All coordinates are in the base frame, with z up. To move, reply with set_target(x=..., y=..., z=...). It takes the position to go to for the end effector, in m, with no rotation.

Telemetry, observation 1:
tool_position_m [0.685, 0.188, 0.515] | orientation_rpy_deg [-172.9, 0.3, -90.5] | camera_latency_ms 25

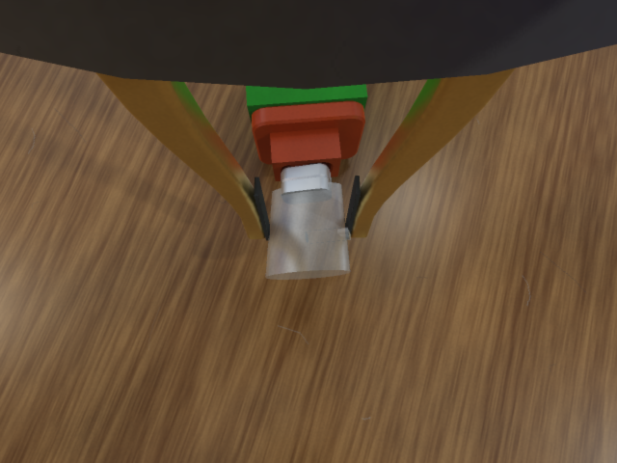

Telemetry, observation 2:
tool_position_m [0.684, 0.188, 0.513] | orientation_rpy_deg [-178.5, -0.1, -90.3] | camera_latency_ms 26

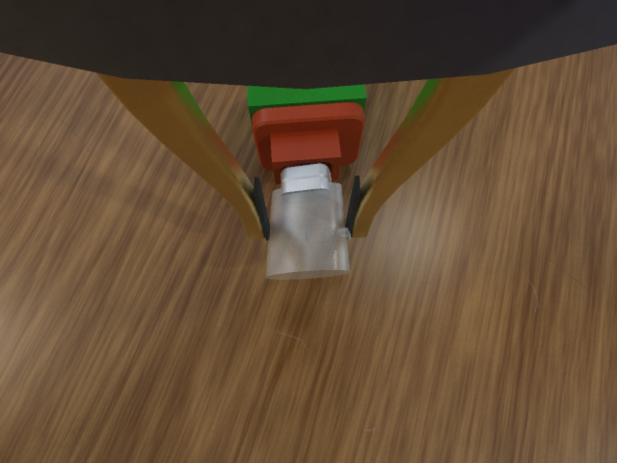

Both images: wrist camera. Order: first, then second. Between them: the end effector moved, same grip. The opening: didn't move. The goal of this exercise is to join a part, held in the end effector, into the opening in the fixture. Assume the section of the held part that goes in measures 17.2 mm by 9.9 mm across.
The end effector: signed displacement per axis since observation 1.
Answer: [-0.001, 0.000, -0.002]
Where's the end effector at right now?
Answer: [0.684, 0.188, 0.513]
